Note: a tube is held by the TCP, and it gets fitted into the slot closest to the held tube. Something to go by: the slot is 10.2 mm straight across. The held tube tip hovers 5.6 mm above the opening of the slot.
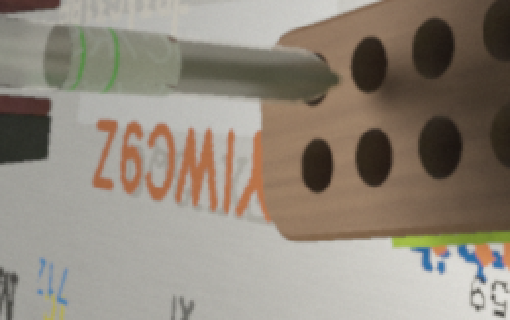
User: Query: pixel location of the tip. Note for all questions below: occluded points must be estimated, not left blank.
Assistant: (339, 80)
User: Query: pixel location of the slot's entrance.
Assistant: (368, 64)
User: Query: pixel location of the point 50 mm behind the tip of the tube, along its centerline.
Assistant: (54, 56)
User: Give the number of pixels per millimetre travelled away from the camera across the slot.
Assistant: 3.7
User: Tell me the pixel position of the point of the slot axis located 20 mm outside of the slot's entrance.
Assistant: (274, 55)
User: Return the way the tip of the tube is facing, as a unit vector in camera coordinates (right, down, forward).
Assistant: [0.76, 0.10, 0.65]
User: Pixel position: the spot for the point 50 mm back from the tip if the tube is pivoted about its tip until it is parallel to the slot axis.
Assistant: (54, 56)
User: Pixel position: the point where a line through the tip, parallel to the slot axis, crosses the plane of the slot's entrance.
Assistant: (364, 82)
